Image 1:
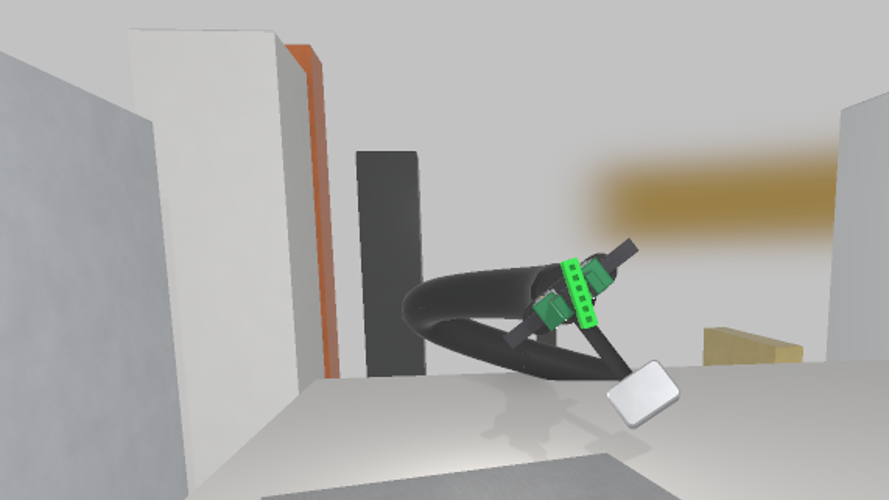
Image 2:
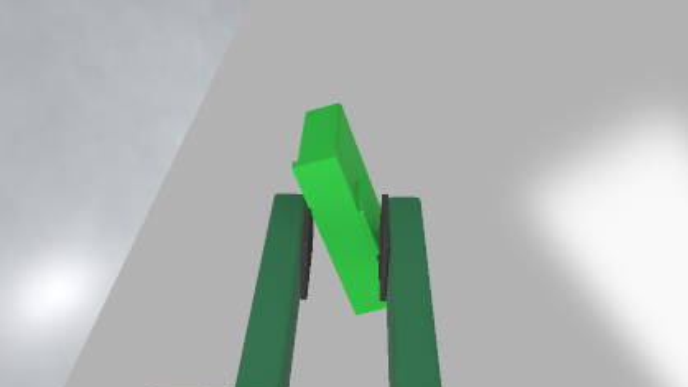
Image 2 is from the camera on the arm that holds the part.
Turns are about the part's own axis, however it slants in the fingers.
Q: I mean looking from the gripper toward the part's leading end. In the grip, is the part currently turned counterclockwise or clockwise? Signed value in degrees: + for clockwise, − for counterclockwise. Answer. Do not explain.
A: -20
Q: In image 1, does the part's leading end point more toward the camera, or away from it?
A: toward
